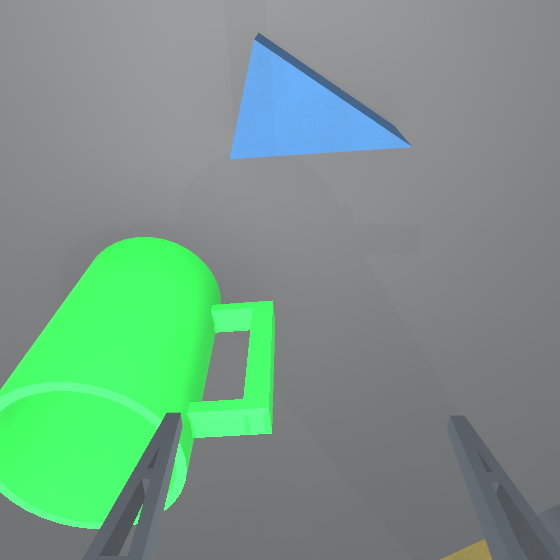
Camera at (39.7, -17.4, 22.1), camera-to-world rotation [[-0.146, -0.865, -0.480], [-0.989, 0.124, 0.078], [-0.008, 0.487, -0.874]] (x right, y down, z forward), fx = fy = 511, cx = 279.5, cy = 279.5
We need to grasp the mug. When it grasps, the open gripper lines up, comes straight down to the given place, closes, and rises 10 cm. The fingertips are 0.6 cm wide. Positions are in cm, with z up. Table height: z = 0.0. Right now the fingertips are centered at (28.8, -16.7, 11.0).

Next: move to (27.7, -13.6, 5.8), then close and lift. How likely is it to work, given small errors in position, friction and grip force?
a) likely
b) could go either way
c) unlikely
a

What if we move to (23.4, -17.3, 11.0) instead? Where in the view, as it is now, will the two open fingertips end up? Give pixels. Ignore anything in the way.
(235, 533) and (463, 535)

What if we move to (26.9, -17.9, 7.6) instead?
(240, 386) and (453, 388)

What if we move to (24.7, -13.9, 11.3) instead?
(125, 525) and (361, 528)

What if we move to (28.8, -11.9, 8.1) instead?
(62, 372) and (285, 374)
